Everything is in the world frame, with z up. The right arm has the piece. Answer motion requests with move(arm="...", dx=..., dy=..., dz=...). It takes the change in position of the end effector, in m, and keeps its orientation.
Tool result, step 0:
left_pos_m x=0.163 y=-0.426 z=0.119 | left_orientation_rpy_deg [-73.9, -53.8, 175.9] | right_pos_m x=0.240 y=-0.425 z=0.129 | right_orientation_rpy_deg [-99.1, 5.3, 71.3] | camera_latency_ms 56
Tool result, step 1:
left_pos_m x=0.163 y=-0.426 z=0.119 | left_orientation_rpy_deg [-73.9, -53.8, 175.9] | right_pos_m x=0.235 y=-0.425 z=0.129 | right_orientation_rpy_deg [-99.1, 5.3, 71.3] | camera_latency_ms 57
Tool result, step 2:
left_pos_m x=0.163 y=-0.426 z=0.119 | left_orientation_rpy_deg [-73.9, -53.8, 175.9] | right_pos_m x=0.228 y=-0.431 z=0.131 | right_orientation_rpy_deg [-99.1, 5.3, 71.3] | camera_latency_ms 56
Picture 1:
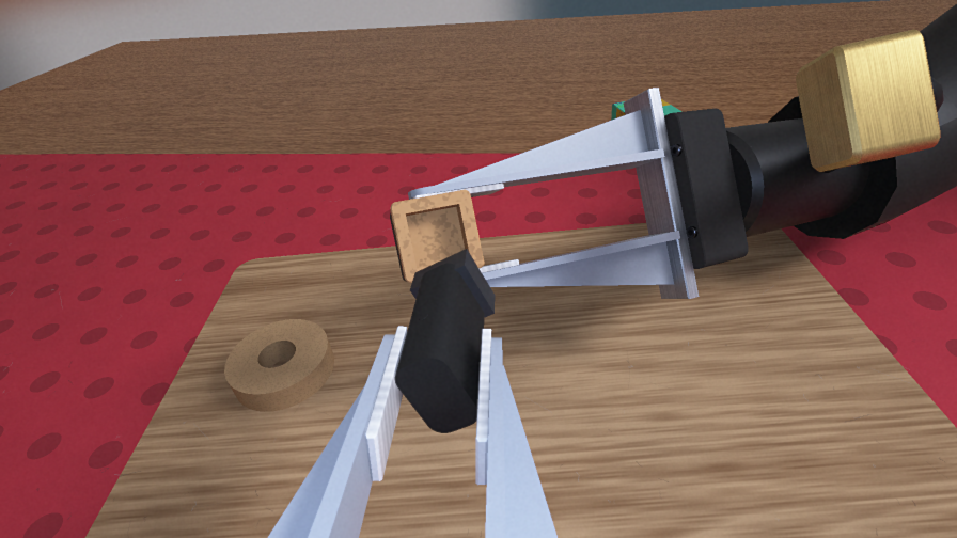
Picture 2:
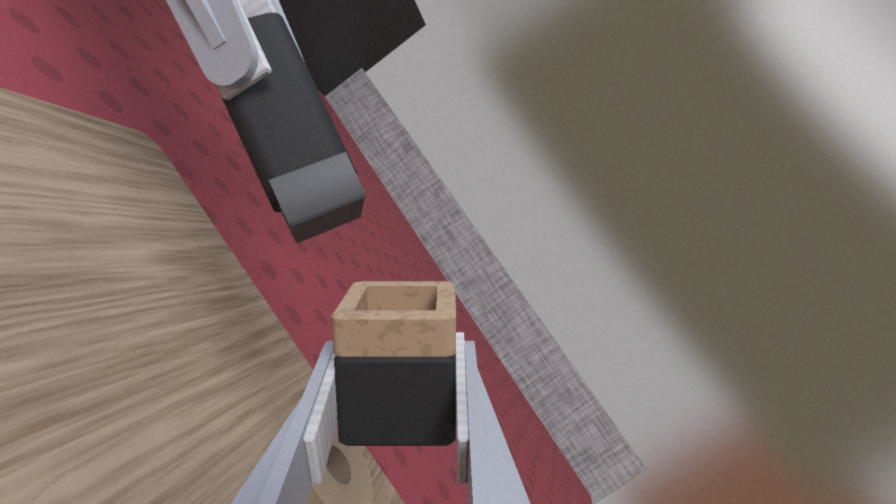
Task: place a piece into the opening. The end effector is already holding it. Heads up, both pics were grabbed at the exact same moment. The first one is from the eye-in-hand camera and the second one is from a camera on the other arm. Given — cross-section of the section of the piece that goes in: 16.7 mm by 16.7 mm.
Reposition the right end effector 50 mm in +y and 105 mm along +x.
move(arm="right", dx=0.105, dy=0.050, dz=0.000)
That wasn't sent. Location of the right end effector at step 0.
x=0.240 y=-0.425 z=0.129
